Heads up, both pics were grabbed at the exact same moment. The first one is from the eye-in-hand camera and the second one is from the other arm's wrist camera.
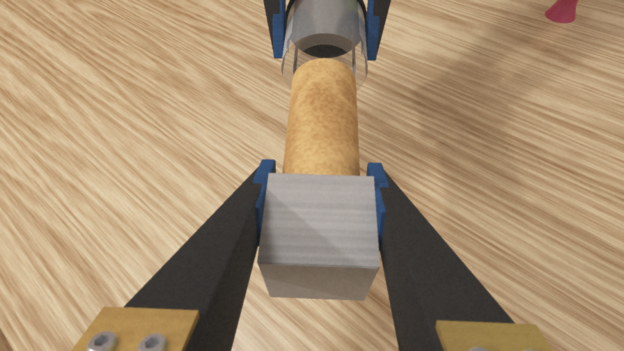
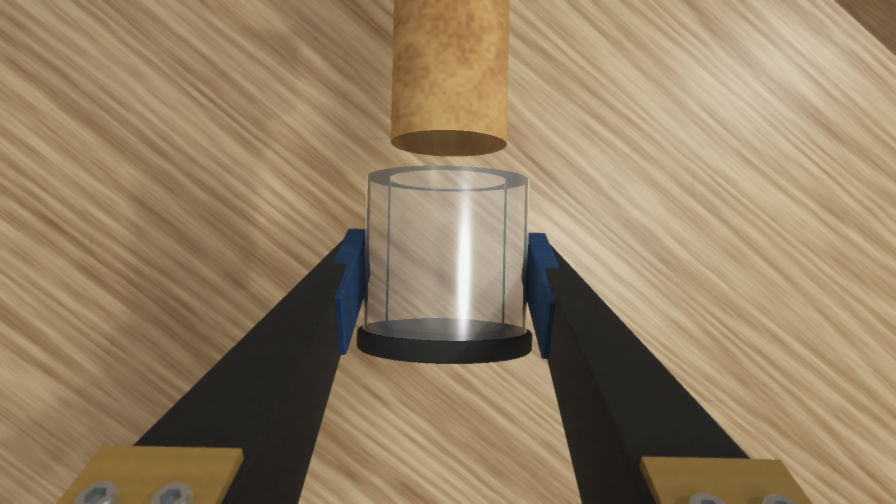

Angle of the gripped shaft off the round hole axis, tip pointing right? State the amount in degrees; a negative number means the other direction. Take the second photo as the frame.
0
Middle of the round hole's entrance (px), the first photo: (324, 71)
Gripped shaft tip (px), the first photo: (323, 84)
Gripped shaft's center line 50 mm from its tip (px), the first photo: (321, 167)
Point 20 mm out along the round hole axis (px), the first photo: (323, 99)
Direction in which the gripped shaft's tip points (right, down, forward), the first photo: [0.04, -0.83, 0.56]
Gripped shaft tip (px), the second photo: (448, 144)
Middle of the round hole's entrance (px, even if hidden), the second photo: (447, 180)
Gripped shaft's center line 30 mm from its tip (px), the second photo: (451, 35)
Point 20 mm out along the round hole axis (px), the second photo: (449, 107)
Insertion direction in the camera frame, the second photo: [-0.02, 1.00, -0.02]
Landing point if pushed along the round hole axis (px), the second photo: (447, 180)
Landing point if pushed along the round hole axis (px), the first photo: (324, 71)
